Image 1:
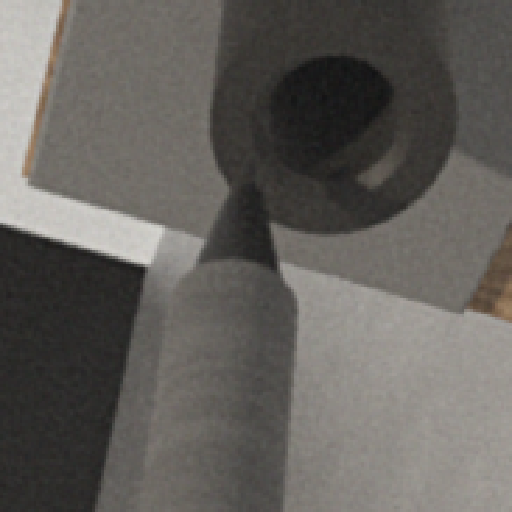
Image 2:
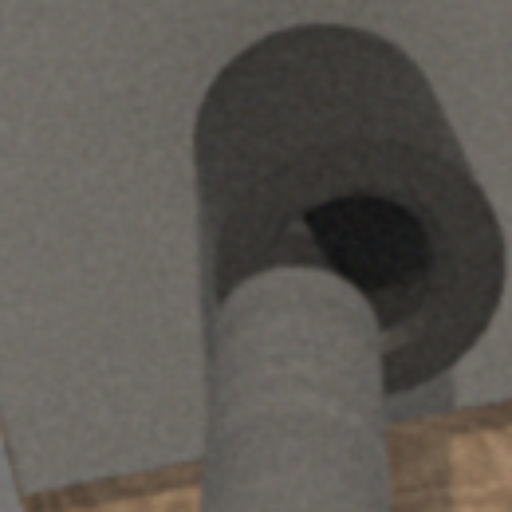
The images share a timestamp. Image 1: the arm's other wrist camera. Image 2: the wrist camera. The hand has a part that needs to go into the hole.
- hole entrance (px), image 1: (332, 127)
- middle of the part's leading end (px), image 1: (249, 163)
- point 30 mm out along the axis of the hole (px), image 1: (328, 264)
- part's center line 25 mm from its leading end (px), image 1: (234, 295)
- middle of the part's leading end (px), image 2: (296, 225)
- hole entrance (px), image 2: (358, 272)
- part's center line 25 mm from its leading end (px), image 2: (295, 327)
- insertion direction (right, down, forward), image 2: [0.12, -0.37, 0.92]
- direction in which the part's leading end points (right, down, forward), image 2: [0.21, -0.40, 0.89]
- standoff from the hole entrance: 4.7 mm
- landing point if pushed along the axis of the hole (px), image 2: (292, 209)
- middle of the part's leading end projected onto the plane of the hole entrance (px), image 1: (250, 143)

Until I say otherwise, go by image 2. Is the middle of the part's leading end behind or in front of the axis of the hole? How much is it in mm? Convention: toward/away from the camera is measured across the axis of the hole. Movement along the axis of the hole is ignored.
in front, 9.7 mm

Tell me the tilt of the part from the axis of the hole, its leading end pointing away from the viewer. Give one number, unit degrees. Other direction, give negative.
-0.3

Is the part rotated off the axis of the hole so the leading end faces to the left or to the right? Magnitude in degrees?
right, 6.1°

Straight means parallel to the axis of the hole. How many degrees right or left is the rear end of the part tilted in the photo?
6.1° left.
